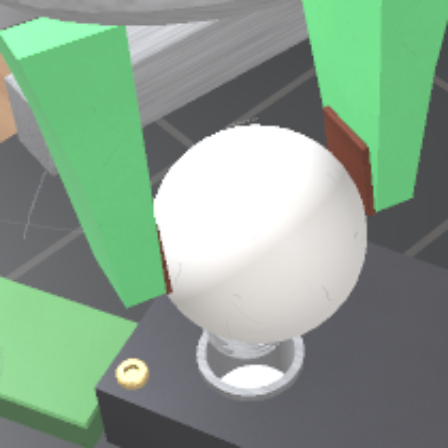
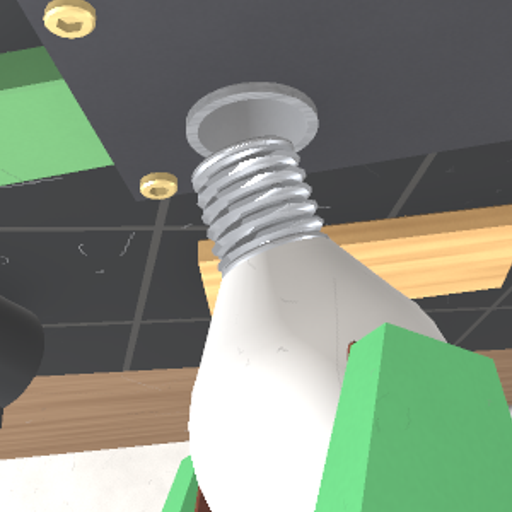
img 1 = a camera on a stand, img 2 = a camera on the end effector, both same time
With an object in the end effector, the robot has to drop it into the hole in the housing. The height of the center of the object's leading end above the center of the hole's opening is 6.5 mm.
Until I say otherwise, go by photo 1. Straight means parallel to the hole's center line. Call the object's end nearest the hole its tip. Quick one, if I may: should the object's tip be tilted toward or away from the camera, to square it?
Toward
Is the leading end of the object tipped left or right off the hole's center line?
left
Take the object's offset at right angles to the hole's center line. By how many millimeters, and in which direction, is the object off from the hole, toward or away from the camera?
2.5 mm away from the camera
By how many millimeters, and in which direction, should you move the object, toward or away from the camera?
2.5 mm toward the camera
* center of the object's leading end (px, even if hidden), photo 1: (244, 321)
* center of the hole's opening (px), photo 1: (250, 351)
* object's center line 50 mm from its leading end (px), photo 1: (263, 204)
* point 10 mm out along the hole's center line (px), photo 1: (247, 320)
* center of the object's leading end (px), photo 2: (242, 161)
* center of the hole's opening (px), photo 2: (253, 130)
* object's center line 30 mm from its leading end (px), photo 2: (307, 350)
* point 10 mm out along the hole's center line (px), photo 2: (257, 184)
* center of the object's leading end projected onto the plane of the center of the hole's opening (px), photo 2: (240, 126)
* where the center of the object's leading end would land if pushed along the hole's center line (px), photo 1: (246, 341)
